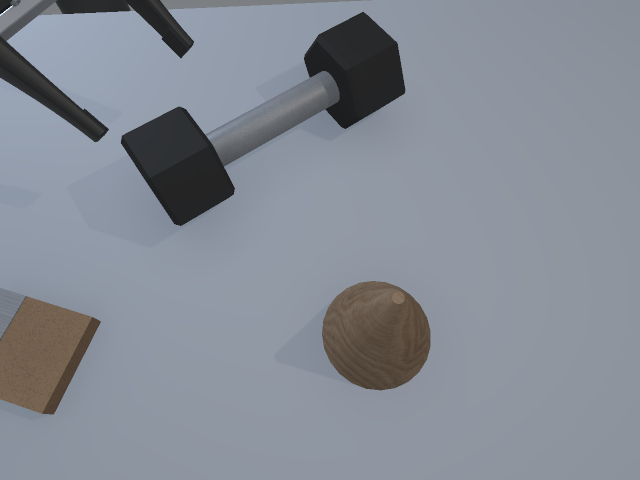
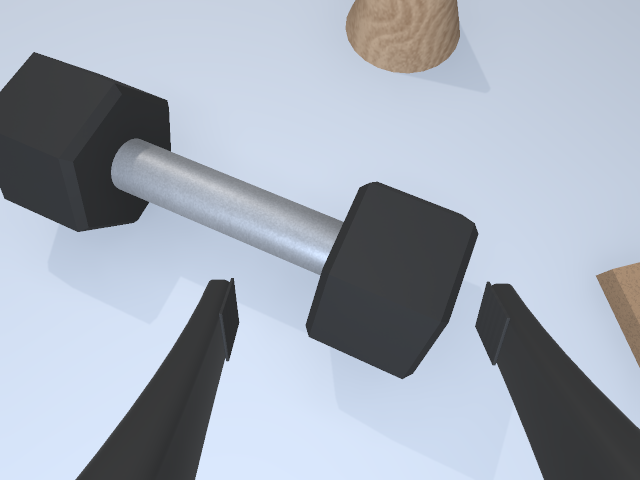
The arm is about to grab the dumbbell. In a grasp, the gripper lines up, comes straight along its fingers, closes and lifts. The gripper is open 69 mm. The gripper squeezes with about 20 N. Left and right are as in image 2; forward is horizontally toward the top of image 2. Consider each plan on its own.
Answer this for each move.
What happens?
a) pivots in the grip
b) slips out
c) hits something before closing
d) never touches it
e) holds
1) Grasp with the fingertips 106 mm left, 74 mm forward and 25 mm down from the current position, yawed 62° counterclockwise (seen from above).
b
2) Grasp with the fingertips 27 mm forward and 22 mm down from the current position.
c
